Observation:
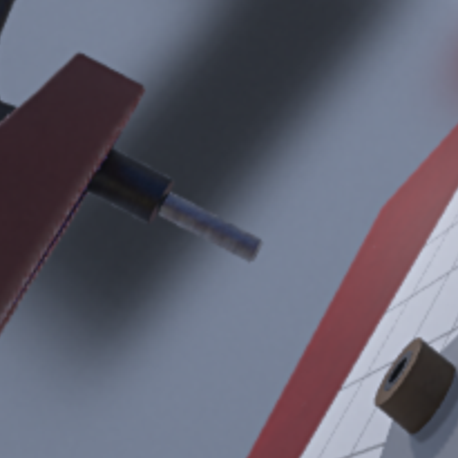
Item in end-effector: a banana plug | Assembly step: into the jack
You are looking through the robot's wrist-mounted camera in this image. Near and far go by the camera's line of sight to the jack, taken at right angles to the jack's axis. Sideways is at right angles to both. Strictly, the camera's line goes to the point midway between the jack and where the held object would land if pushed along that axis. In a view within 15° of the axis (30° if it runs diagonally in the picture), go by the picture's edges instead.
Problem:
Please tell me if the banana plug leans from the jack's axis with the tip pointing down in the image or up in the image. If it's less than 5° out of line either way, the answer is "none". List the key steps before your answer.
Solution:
Tip at [258, 252]
20 mm back along its center line: [151, 196]
If it were straight, that would be at [165, 174]
The difference has a component of 25.5 px down in the image
At about 6.52 px/mm, that's 25.5 / 6.52 = 3.9 mm
Its back end leans asin(3.9 / 20) = 11° that way, so its tip points up in the image
Final answer: Up

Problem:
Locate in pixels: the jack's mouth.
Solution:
[398, 370]

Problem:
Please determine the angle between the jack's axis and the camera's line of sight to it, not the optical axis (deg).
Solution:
77

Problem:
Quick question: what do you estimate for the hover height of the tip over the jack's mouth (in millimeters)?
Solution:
30.2

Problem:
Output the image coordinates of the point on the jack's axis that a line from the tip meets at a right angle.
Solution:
[257, 253]

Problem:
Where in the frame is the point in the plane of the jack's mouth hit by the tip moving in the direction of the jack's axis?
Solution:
[401, 371]
